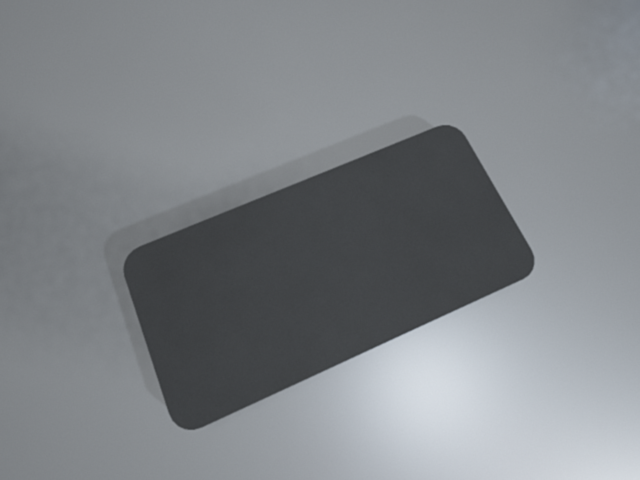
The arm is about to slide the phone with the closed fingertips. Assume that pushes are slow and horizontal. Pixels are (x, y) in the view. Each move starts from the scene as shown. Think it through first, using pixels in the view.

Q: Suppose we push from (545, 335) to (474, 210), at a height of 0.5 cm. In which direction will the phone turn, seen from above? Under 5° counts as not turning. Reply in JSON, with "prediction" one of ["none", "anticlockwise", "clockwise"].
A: Center of mass: (330, 264)
Looking along the push, its line passes 6.3 cm right of the center of mass.
Pushing on the right turns it counterclockwise.
Answer: {"prediction": "anticlockwise"}

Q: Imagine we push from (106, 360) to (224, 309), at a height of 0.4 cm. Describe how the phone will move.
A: Center of mass: (330, 264)
The line of the push goes through the center of mass.
That leaves almost no lever to turn it.
Answer: It slides along with almost no turn.
